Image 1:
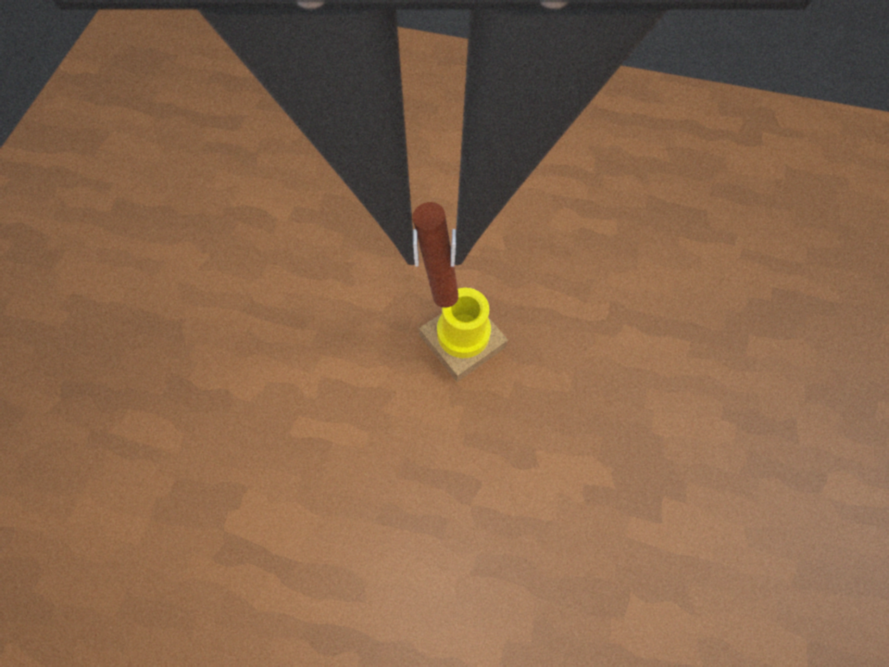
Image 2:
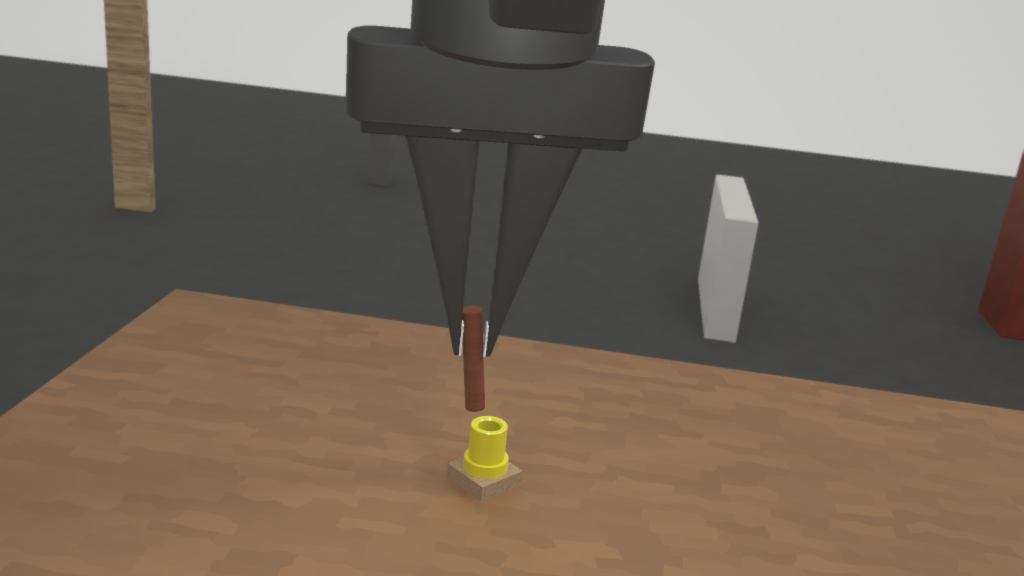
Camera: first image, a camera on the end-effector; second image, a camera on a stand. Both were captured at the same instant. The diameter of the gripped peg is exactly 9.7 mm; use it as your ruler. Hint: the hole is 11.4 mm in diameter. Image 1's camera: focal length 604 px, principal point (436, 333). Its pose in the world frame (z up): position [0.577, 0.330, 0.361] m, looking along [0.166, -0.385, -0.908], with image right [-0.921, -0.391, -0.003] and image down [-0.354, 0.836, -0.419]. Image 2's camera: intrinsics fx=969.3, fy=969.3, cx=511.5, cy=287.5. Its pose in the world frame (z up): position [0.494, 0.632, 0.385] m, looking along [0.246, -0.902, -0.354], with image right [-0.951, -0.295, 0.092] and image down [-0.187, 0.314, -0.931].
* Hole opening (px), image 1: (465, 307)
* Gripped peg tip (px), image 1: (445, 296)
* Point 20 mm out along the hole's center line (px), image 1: (468, 282)
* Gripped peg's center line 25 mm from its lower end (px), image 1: (438, 261)
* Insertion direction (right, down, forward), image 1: [0.00, 0.42, 0.91]
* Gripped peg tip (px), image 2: (475, 407)
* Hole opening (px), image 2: (489, 424)
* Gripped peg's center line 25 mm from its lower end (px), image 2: (473, 360)
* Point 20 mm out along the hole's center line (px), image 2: (492, 387)
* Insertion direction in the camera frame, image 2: [-0.09, 0.93, 0.35]
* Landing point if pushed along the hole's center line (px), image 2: (473, 423)
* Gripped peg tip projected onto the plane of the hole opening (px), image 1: (445, 307)
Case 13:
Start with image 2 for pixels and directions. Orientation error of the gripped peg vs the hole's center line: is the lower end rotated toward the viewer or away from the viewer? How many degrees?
1° away
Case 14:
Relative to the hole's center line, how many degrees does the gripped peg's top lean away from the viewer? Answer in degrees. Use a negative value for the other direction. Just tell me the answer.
-1
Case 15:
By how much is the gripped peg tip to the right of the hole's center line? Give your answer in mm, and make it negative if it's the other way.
-7.7
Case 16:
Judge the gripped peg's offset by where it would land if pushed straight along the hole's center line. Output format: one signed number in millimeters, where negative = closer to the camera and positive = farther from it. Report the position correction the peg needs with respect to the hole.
0.8
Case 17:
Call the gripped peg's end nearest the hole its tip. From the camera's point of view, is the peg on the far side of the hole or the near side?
The near side
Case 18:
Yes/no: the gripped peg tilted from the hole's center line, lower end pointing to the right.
Yes
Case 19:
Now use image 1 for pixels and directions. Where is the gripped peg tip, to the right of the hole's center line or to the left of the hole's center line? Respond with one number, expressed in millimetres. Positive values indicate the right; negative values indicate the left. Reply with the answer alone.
-7.7
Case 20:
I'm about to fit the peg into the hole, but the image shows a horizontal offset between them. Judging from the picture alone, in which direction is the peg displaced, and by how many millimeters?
Left, 7.7 mm.
